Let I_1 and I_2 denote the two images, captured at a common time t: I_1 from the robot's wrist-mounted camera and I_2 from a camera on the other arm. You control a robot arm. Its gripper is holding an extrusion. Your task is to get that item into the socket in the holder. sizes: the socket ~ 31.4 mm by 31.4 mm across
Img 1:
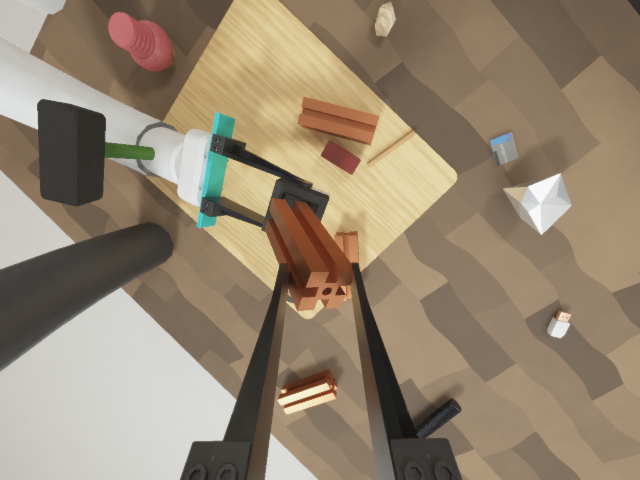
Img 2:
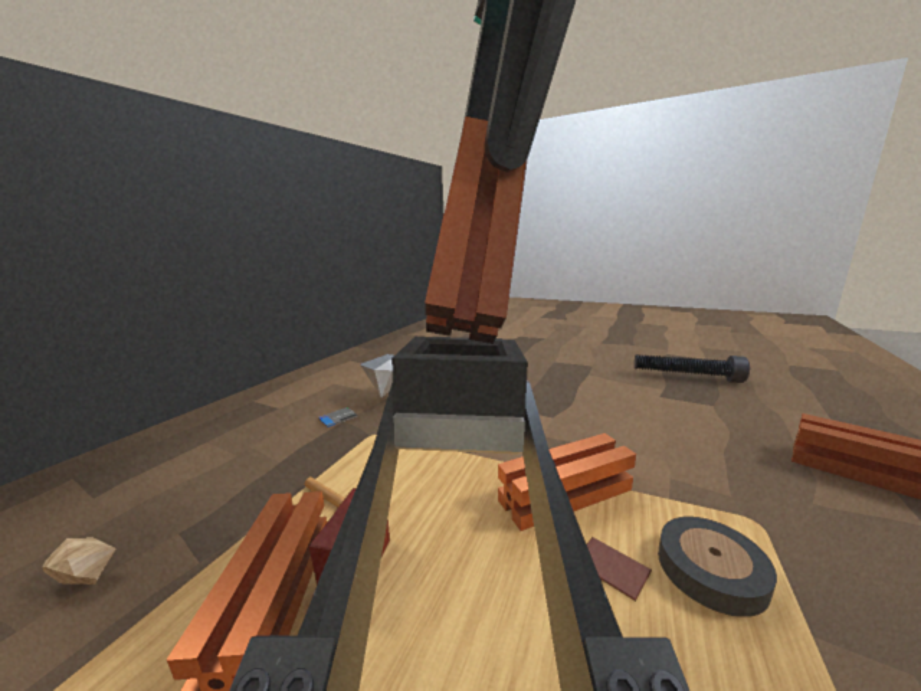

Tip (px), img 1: (285, 216)
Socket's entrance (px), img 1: (294, 215)
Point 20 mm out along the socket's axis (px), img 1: (290, 221)
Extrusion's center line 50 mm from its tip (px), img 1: (304, 250)
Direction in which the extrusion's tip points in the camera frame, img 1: [-0.37, -0.55, 0.75]
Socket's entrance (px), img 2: (462, 346)
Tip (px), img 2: (462, 325)
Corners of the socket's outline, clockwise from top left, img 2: (429, 339), (497, 341), (502, 355), (419, 352)
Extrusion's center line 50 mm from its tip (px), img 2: (480, 222)
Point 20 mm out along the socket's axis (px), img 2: (463, 298)
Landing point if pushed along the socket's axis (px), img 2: (461, 349)
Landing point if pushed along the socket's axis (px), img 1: (287, 213)
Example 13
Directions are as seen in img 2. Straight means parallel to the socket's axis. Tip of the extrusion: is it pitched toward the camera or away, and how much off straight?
Toward, 29.4°
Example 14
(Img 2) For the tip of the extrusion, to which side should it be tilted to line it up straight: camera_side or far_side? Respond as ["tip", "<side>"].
["tip", "far_side"]
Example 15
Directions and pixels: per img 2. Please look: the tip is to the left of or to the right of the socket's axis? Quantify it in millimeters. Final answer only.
Left, 0.1 mm
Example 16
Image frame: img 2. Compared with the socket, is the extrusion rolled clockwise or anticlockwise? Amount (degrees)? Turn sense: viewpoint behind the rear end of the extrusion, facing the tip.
Anticlockwise, 4.3 degrees
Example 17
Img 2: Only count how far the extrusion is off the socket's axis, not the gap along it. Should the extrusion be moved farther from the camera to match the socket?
Yes
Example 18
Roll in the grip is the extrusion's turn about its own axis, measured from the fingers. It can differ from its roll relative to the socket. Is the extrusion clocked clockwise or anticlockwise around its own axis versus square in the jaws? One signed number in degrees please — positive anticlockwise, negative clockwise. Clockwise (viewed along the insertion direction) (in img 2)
-18.8
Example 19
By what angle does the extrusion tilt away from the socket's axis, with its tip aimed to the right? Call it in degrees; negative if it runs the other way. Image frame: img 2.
-8.0
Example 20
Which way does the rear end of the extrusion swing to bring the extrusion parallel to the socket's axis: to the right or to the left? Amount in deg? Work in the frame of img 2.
Left, 8.0 degrees
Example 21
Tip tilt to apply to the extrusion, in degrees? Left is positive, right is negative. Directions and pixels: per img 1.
-24.9°
